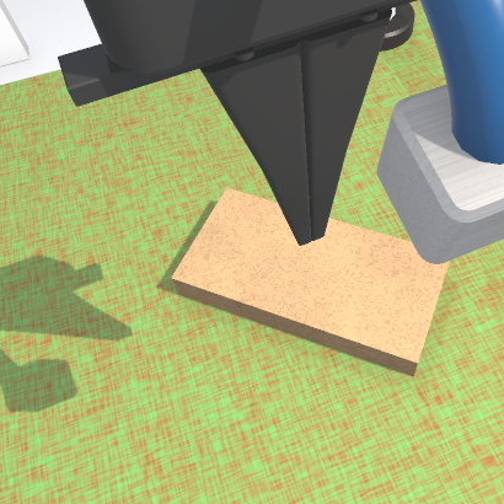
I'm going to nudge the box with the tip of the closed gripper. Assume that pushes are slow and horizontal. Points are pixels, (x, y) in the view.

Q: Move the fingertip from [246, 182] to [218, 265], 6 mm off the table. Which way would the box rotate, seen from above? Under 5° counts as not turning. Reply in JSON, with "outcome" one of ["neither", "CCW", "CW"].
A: {"outcome": "CCW"}
